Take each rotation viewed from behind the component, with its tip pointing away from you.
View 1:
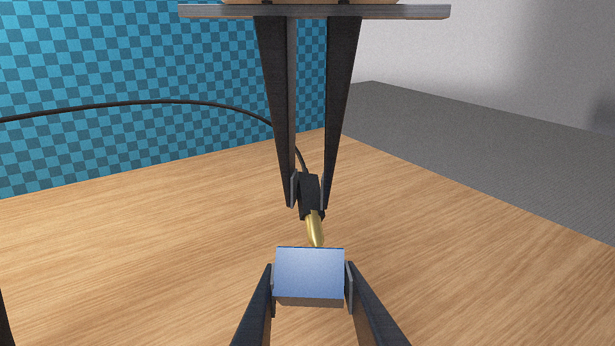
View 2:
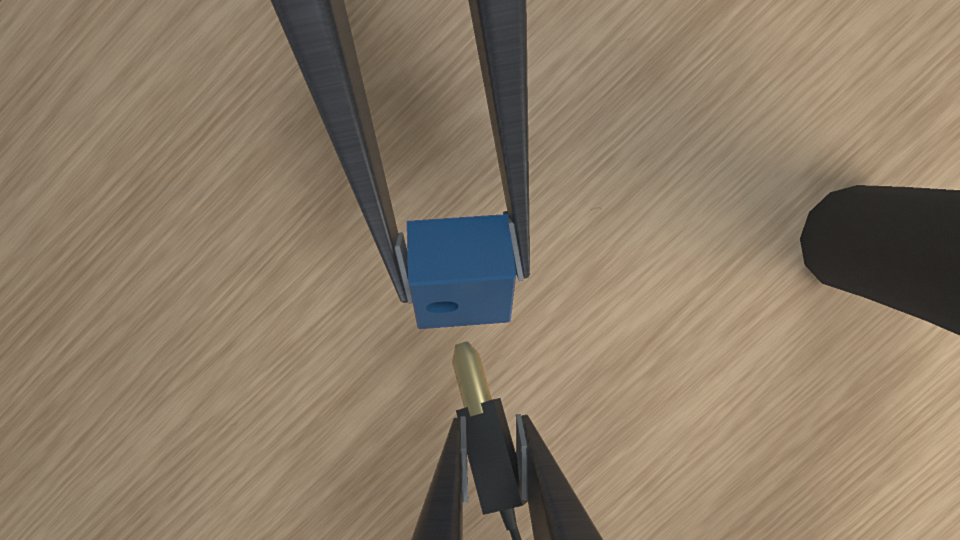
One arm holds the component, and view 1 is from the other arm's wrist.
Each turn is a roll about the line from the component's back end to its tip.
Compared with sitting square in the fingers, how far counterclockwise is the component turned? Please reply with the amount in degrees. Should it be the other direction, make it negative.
24
